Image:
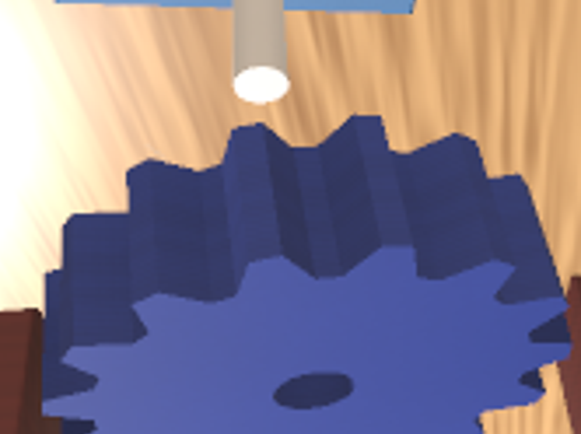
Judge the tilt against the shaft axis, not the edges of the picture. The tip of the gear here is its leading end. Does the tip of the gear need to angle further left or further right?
Further right
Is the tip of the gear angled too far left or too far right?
Too far left
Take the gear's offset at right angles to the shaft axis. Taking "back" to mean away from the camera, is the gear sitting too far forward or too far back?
too far forward
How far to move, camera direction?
1.3 mm away from the camera.
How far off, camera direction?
1.3 mm too close to the camera.
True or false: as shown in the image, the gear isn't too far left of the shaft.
True
